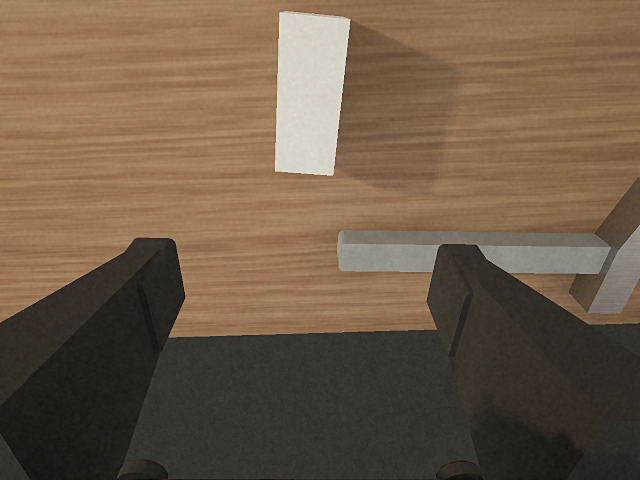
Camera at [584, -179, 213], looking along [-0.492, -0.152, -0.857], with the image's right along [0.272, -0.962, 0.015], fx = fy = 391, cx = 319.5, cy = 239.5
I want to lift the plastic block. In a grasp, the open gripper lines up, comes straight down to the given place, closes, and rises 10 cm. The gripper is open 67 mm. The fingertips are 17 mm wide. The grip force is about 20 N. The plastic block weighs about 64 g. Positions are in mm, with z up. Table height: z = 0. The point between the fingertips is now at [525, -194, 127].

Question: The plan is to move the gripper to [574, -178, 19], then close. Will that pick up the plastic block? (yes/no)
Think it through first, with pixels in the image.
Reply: Open fingertips: [227, 26] and [381, 32]
Their height above the table: 19 mm
Way in: clear.
The fingers overlap it by 23 mm from their tips.
Width at the pads: 26 mm
Once gripped, the pads press on it head-on.
Weight: about 64 g
Center of mass: [309, 92], 27 mm horizontally from the middle of where it's gripped
The pads can hold that.
Answer: yes
